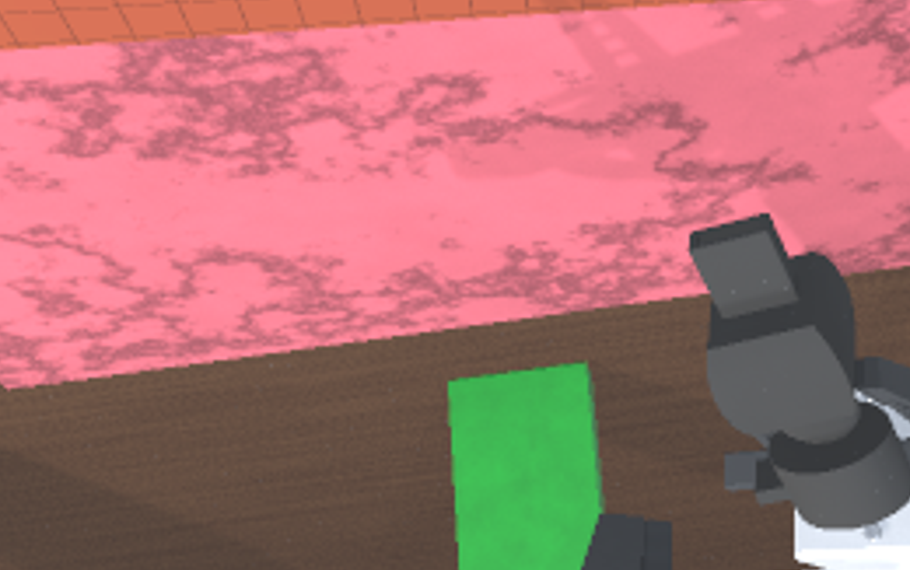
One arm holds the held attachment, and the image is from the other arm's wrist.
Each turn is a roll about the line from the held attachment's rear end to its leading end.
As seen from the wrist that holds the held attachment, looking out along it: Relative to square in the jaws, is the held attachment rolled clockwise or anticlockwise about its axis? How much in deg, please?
Clockwise, 9°
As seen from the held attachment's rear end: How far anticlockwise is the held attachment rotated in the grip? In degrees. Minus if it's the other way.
-9
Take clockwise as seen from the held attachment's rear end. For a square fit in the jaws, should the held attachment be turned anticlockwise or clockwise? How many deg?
Anticlockwise, 9°
